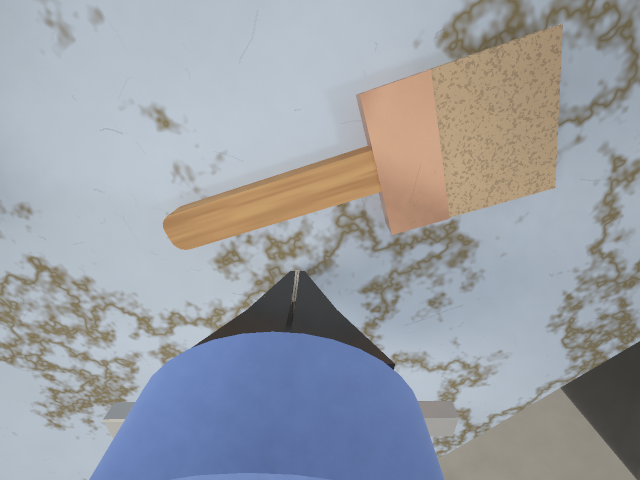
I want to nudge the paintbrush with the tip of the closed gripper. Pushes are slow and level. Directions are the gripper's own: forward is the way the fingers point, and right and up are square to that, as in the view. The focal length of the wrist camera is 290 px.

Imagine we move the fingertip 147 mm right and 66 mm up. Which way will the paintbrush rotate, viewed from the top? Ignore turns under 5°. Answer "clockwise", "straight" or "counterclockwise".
straight

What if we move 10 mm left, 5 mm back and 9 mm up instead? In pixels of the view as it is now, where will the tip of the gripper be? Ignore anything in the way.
(276, 273)

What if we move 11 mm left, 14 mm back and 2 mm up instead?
(272, 297)

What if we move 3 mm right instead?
(302, 283)
